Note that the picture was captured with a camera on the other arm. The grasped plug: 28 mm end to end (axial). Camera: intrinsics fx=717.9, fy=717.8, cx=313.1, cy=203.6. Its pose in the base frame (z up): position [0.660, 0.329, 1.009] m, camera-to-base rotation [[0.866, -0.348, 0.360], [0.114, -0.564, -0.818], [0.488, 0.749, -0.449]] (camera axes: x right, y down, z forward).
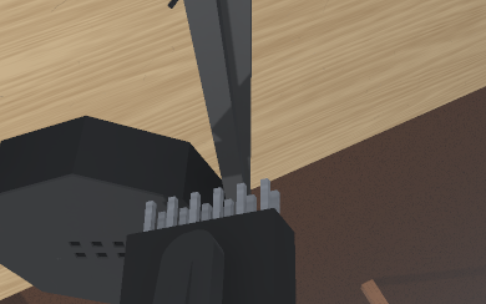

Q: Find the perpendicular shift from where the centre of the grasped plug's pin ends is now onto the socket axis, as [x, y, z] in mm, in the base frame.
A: [-16.7, -27.5, -9.4]

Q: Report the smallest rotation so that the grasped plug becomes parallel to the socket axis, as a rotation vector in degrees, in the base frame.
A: [-5, -2, -3]

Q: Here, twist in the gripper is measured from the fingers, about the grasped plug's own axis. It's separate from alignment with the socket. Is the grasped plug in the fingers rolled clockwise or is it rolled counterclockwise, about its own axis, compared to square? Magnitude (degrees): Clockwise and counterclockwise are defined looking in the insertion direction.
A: 4° clockwise

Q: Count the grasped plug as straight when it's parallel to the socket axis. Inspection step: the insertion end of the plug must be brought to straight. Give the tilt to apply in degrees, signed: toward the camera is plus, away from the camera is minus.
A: -6°

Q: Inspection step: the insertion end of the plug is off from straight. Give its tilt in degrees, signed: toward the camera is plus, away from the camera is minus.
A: 6°

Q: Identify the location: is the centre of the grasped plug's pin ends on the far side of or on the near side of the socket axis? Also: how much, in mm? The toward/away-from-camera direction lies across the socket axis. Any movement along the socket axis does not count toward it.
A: 29.6 mm to the near side

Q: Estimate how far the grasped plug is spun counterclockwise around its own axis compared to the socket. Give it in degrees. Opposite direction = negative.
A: 19

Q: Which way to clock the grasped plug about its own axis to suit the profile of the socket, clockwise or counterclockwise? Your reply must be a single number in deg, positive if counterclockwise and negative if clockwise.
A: -19

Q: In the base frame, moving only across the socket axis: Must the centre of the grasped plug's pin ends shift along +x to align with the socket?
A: no

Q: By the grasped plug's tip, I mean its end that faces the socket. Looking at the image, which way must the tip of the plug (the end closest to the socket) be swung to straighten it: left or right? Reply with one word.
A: right

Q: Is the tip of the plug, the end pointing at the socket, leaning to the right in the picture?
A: No

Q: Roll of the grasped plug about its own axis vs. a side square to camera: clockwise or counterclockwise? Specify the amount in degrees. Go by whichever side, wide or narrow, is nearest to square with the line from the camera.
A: 27° counterclockwise

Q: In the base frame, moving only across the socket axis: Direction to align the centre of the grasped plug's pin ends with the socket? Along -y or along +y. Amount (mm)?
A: 27.5 mm -y

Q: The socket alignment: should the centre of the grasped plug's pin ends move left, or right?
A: left

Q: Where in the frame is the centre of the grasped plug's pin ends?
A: x=212, y=197

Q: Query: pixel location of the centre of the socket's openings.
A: x=132, y=250

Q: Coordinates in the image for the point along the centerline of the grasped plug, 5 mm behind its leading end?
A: x=211, y=219

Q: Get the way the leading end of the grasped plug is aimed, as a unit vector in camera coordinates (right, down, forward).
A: [-0.03, -0.88, 0.47]

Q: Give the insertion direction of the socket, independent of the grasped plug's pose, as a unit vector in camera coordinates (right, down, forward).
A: [0.00, -0.82, 0.57]

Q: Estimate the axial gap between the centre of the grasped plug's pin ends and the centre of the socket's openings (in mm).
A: 2.5

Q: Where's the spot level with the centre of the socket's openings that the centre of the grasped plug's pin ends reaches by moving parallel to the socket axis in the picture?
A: x=213, y=187
